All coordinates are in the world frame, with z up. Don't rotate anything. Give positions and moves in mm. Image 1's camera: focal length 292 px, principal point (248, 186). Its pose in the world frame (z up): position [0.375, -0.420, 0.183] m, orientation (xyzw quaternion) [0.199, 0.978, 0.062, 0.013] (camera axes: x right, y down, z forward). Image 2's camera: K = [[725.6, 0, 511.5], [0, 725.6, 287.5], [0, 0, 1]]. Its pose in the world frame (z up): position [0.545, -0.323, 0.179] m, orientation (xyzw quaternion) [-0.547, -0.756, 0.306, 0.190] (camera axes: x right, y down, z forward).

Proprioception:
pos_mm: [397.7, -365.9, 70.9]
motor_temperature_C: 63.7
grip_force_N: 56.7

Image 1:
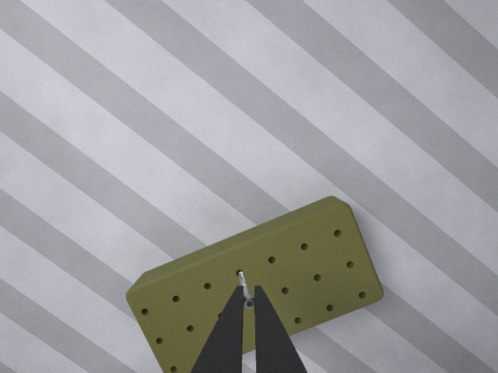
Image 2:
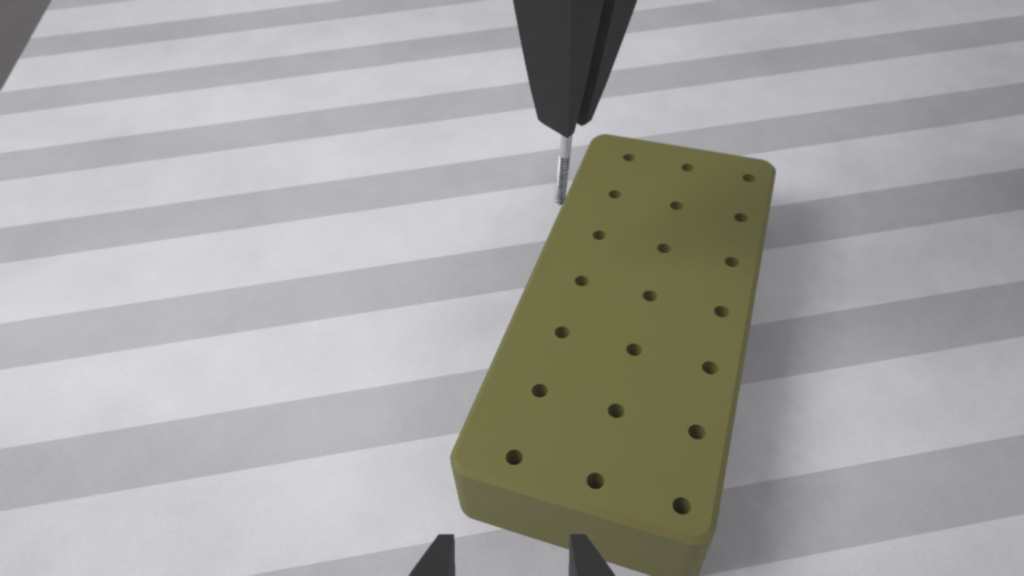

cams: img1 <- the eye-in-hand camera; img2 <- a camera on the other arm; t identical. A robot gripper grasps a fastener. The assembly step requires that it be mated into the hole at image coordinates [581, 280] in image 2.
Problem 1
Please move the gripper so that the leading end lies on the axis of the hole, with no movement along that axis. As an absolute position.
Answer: [402.9, -357.7, 70.9]
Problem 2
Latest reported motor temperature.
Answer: 63.7 C
